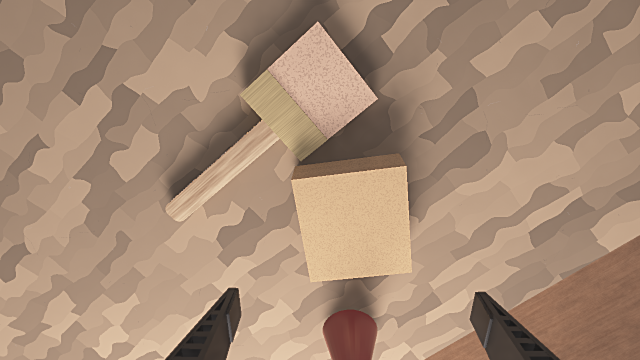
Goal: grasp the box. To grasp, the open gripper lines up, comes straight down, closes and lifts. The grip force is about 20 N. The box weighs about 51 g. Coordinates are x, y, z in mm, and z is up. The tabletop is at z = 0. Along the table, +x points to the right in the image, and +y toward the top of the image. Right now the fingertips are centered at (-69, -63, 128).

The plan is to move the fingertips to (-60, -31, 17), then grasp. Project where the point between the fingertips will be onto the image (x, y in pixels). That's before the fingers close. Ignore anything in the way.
(359, 159)

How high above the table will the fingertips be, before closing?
17 mm

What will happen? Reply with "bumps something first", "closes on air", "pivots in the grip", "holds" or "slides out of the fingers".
slides out of the fingers

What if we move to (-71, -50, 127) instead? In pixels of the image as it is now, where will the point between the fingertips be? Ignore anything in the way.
(352, 278)

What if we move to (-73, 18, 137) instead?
(353, 137)

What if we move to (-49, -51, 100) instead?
(390, 247)

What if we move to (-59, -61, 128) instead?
(376, 300)
